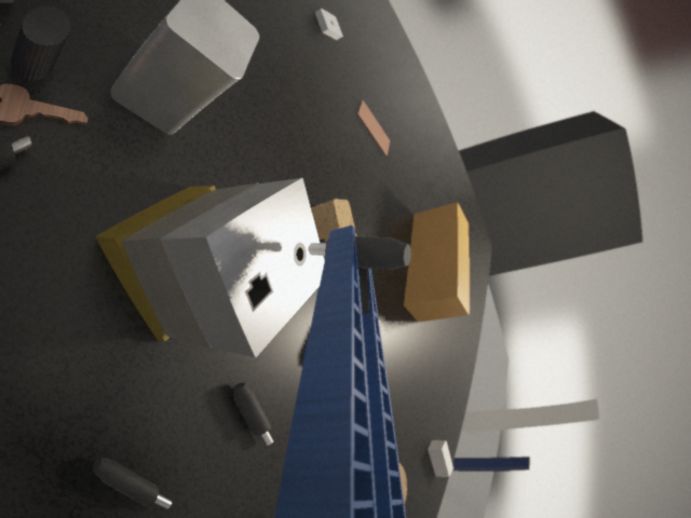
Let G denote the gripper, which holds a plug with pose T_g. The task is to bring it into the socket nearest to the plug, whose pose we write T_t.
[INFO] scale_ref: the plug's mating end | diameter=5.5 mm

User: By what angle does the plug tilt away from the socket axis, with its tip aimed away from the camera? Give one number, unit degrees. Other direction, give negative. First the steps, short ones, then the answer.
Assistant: Tip at (310, 248)
30 mm back along its center line: (376, 253)
If it were straight, that would be at (377, 248)
The difference has a component of 0.7 px nearer to the camera
At about 0.99 px/mm, that's 0.7 / 0.99 = 0.7 mm
Its back end leans asin(0.7 / 30) = 1° that way, so its tip points further from the camera
So: 1
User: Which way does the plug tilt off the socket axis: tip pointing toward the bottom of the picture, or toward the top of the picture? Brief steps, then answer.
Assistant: Tip at (310, 248)
30 mm back along its center line: (376, 253)
If it were straight, that would be at (377, 248)
The difference has a component of 4.4 px toward the bottom of the picture
At about 2.66 px/mm, that's 4.4 / 2.66 = 1.7 mm
Its back end leans asin(1.7 / 30) = 3° that way, so its tip points toward the top of the picture
So: Up
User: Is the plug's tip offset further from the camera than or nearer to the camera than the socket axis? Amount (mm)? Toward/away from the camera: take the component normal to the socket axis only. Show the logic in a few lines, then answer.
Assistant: Tip at (310, 248), socket at (300, 254)
Gap along the axis ≈ 7.0 mm
Pushed straight in, it lands at (296, 248)
Its miss has a component of 3.7 px nearer to the camera
Scale that way ≈ 1.32 px/mm
Offset = 3.7 / 1.32 = 2.8 mm
So: Nearer, 2.8 mm
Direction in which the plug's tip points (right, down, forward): [-0.88, -0.07, 0.47]
